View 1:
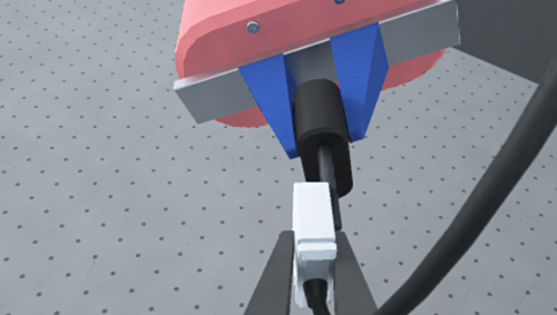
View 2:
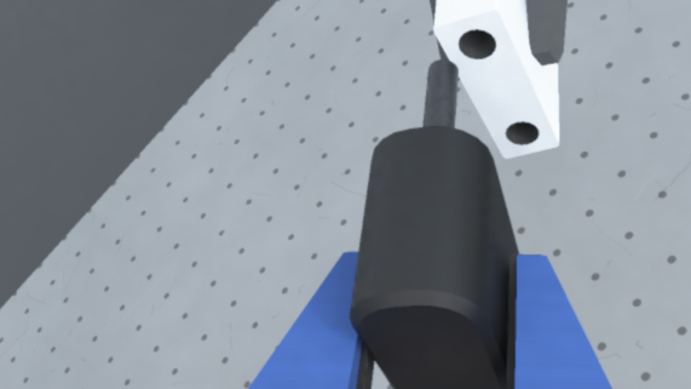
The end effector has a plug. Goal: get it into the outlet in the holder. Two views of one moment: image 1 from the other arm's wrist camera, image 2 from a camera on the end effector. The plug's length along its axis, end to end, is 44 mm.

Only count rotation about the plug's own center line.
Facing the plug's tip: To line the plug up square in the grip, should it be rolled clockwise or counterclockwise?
counterclockwise
